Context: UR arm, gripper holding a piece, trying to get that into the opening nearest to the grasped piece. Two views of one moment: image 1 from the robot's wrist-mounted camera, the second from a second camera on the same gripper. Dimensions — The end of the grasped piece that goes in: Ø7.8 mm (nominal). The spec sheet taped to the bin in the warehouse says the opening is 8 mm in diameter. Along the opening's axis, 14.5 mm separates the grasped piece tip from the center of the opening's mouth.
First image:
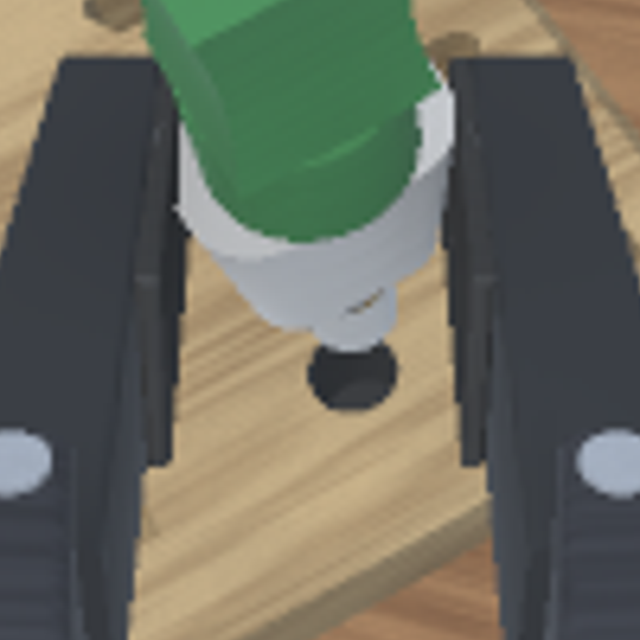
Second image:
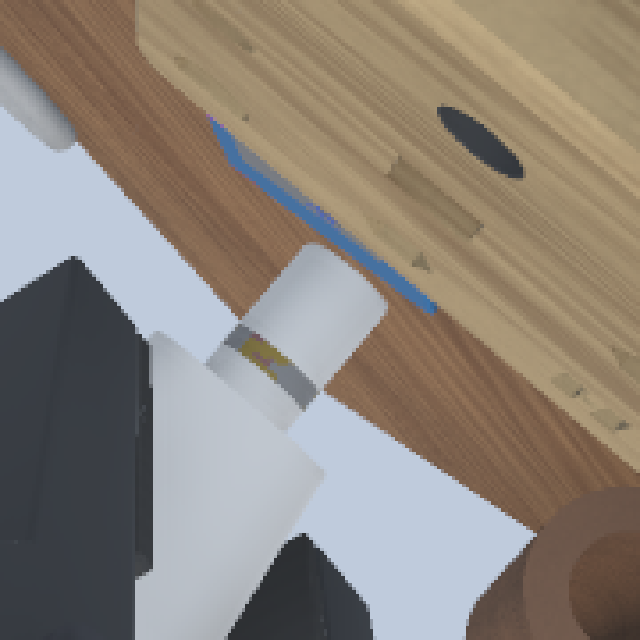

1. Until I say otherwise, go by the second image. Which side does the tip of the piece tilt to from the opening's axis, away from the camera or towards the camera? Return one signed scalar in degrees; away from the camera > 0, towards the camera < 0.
0
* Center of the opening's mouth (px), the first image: (353, 371)
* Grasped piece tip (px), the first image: (352, 310)
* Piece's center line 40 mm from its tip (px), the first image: (292, 74)
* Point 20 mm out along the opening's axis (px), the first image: (328, 282)
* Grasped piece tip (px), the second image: (348, 275)
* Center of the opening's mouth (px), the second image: (480, 142)
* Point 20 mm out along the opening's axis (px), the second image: (311, 342)
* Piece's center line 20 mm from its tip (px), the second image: (173, 482)
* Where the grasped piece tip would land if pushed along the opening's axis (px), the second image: (471, 130)
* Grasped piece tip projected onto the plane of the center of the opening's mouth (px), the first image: (368, 373)
